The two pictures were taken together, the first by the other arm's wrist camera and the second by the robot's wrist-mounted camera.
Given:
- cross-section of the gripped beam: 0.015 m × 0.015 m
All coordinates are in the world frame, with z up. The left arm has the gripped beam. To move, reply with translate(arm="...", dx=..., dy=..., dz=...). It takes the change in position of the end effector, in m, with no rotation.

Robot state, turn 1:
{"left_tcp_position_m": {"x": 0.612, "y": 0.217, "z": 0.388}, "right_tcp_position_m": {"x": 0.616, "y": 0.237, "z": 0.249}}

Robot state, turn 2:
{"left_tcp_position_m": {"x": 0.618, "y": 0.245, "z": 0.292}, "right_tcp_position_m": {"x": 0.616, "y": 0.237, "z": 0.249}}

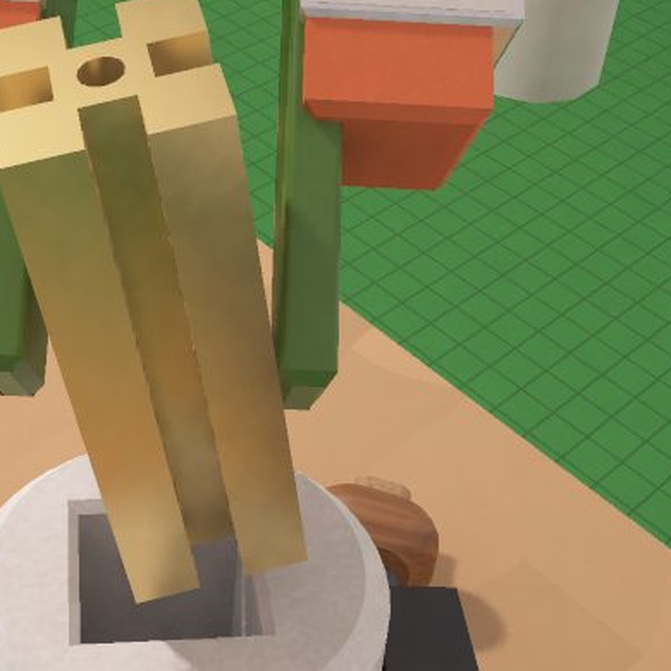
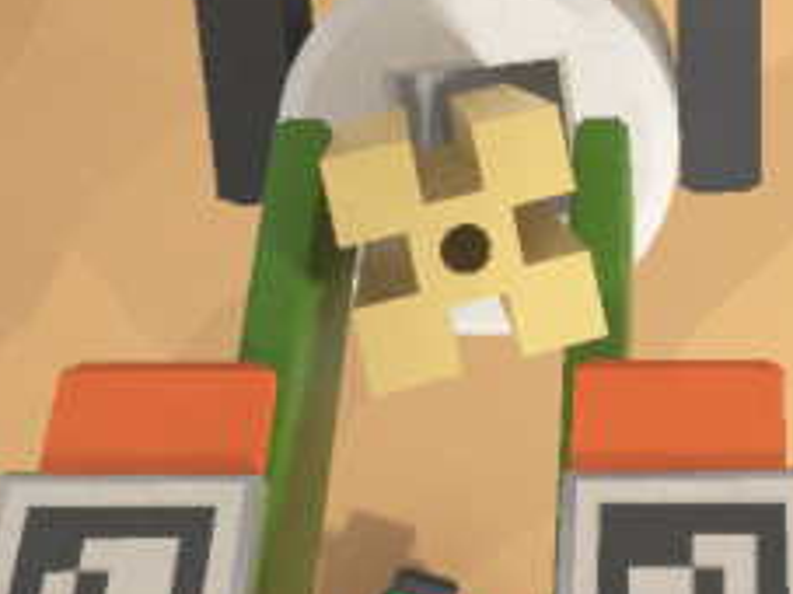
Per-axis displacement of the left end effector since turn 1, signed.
{"x": 0.006, "y": 0.028, "z": -0.096}
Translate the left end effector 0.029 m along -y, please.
translate(arm="left", dx=0.000, dy=-0.029, dz=0.000)
